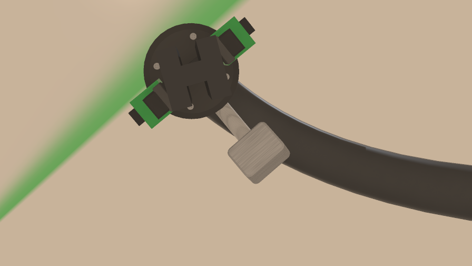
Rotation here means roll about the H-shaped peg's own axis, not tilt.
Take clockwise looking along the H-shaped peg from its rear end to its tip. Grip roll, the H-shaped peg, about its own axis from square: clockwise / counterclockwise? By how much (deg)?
Counterclockwise, 24.0°
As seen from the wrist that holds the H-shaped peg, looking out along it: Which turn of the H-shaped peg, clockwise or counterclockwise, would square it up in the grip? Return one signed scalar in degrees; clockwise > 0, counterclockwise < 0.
24.0
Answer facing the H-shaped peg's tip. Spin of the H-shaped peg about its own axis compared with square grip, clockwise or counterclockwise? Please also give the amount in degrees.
Clockwise, 24.0°
